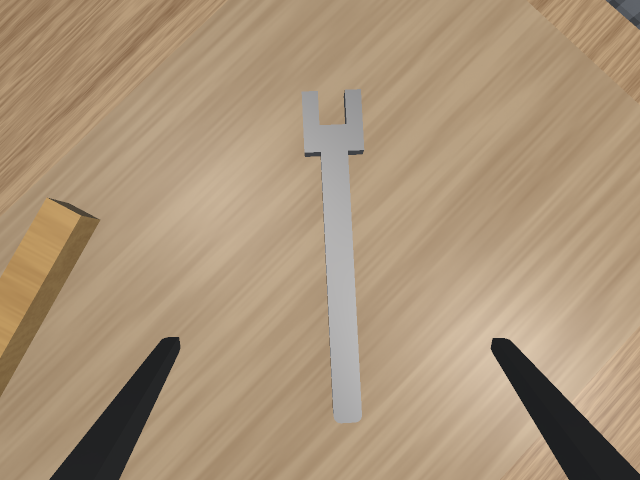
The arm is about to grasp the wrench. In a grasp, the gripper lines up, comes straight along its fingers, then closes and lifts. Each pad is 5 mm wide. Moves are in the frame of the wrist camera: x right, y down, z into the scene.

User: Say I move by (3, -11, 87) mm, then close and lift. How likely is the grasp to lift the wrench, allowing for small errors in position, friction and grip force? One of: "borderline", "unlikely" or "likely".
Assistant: unlikely

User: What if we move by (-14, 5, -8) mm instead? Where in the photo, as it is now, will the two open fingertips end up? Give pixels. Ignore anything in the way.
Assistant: (124, 365) and (455, 366)
